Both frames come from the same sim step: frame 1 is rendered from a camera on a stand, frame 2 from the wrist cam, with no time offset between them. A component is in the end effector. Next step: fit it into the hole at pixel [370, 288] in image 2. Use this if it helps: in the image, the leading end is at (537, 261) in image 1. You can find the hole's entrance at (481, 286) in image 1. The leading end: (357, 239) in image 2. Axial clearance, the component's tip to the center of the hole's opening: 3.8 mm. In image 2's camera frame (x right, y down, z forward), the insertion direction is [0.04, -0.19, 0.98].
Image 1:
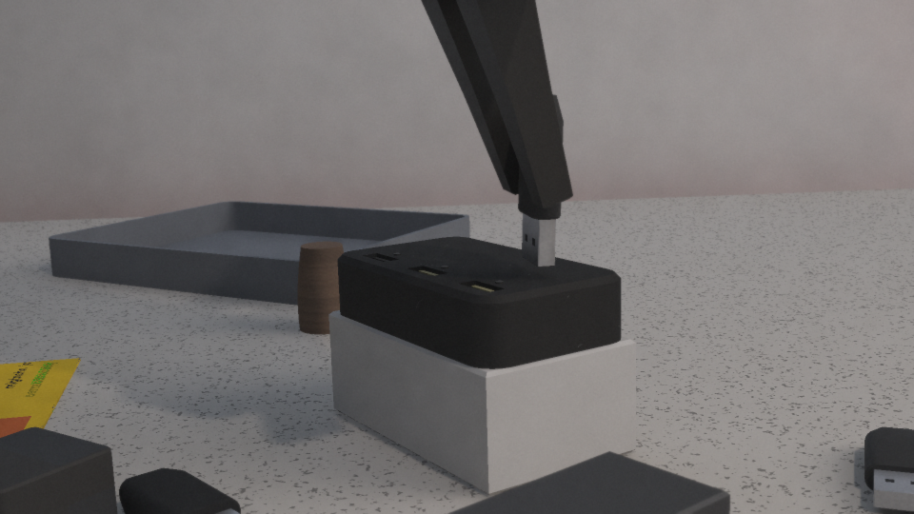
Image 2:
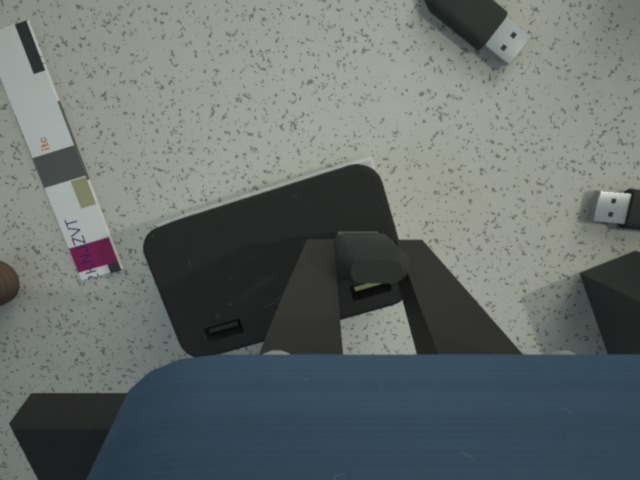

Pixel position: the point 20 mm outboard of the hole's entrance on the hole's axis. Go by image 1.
(479, 204)

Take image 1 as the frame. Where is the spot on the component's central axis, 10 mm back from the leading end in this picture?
(538, 222)

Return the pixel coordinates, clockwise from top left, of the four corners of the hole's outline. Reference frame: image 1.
(457, 283), (475, 280), (505, 288), (487, 292)

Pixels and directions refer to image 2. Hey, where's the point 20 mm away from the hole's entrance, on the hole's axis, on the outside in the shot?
(376, 310)

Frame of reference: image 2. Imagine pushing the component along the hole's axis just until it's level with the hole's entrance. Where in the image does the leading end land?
(356, 236)

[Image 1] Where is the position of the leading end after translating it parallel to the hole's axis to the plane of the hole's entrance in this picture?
(538, 276)

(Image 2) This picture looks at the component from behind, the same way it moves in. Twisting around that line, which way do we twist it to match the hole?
Counterclockwise.

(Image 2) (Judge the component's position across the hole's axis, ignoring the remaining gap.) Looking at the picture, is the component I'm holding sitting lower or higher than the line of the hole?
higher

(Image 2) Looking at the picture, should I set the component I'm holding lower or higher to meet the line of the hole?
lower

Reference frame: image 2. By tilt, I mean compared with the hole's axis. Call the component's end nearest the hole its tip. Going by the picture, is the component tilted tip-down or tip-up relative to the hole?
tip-down

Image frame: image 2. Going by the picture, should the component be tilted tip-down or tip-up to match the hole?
tip-up

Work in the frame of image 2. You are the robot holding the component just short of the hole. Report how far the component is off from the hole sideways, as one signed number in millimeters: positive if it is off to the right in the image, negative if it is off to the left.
-4.6 mm

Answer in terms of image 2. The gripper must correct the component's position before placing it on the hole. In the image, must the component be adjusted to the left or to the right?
To the right

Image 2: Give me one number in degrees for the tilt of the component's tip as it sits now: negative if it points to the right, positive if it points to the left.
+2.2°

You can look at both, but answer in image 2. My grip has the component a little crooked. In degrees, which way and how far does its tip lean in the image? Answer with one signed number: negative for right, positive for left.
2.2°

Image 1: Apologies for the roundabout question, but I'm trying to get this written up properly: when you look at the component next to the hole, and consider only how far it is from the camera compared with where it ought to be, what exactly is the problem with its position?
It's too far from the camera

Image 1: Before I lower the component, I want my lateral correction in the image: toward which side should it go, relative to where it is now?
The left.

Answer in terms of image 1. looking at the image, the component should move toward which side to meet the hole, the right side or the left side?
the left side
